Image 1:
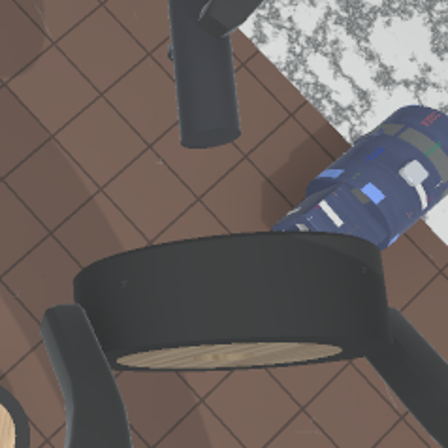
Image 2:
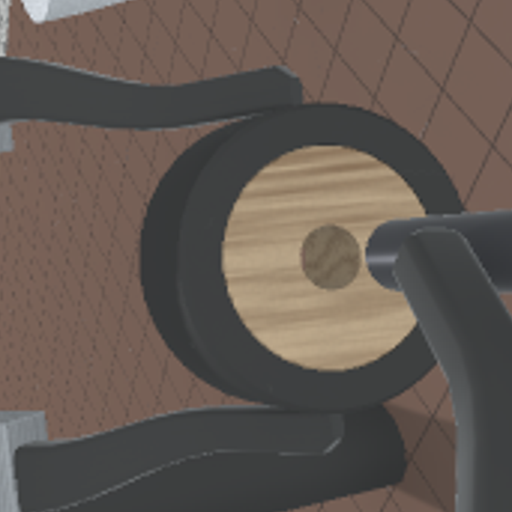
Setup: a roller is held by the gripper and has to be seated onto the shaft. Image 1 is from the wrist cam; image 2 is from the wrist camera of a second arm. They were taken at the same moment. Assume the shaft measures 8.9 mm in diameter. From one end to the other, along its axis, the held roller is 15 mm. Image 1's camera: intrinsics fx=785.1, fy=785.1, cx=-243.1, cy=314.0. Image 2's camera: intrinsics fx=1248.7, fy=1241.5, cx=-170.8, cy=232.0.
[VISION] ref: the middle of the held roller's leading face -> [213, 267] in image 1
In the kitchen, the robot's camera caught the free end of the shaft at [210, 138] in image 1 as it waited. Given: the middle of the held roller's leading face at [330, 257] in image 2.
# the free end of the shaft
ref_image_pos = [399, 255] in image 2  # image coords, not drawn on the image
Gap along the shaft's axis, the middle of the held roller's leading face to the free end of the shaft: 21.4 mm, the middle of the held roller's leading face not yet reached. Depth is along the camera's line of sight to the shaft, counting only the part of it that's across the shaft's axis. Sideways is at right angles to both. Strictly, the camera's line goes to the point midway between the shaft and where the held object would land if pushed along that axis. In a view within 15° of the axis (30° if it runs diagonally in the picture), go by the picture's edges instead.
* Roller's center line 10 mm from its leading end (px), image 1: [219, 325]
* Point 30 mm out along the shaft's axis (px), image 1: [228, 314]
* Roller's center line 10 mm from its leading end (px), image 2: [294, 258]
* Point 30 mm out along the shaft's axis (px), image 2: [278, 259]
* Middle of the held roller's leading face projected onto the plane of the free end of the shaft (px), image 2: [423, 253]
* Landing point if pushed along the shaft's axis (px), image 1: [201, 146]
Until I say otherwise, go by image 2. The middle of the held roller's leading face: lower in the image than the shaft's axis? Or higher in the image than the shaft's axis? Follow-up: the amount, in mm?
0 mm
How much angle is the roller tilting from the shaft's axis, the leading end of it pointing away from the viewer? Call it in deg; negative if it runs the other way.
0
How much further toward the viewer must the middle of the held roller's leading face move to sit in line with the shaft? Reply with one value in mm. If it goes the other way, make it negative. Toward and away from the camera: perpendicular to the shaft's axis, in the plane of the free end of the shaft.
3
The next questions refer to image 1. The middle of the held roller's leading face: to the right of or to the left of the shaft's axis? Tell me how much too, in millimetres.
Left, 1 mm
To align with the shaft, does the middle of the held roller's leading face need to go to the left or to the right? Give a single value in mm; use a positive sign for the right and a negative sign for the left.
1
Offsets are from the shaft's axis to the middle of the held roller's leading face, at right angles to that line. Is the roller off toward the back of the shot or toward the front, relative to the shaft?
Toward the back
